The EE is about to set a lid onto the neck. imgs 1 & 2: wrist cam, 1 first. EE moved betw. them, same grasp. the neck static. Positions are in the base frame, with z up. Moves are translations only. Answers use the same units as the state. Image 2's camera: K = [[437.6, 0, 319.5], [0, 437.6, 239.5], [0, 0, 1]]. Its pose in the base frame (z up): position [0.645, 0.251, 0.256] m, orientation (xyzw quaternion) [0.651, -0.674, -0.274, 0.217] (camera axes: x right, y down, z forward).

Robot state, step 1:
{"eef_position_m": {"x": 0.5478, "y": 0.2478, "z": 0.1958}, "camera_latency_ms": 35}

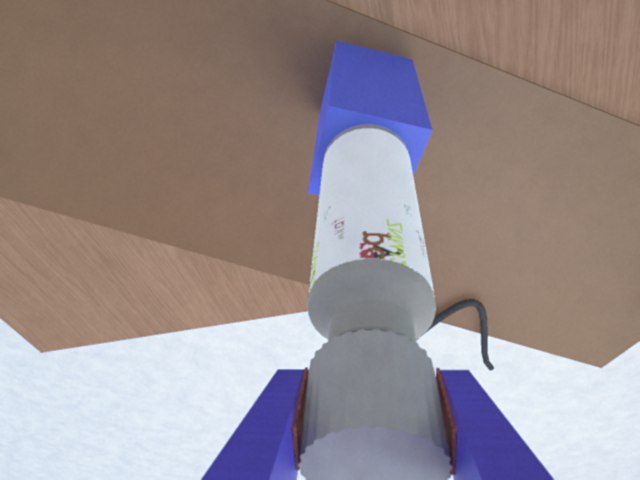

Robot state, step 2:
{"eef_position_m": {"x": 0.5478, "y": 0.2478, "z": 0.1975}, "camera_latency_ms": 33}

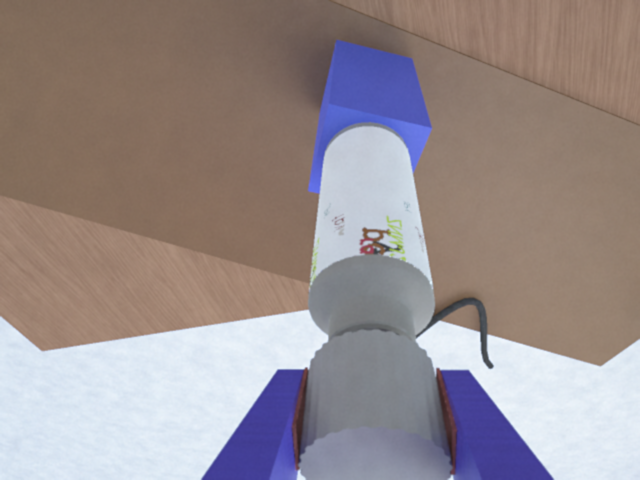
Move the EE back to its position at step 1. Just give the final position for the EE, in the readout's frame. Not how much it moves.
{"x": 0.5478, "y": 0.2478, "z": 0.1958}
